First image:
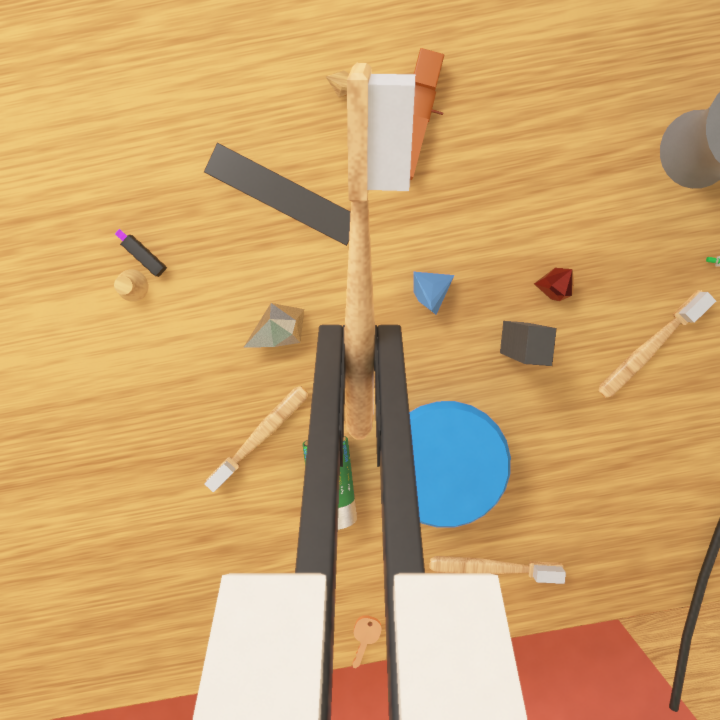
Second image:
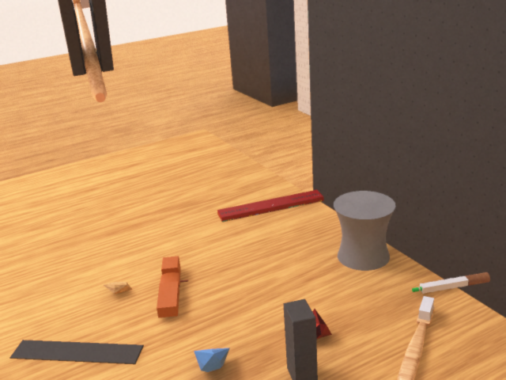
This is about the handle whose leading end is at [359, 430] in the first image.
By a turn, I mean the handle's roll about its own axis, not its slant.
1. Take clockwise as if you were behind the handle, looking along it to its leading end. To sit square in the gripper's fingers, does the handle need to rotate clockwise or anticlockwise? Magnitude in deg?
5° anticlockwise

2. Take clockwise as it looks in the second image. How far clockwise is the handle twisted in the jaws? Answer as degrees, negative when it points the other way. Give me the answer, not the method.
-5
